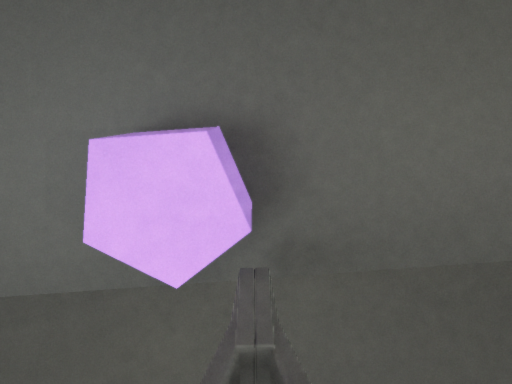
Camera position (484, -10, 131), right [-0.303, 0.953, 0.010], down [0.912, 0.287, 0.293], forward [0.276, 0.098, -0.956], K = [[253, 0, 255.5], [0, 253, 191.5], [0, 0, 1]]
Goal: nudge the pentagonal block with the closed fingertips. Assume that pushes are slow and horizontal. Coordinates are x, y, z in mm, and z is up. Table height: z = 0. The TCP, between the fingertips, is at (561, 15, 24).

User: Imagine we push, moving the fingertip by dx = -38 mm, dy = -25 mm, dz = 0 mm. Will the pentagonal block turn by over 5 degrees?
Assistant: Yes.
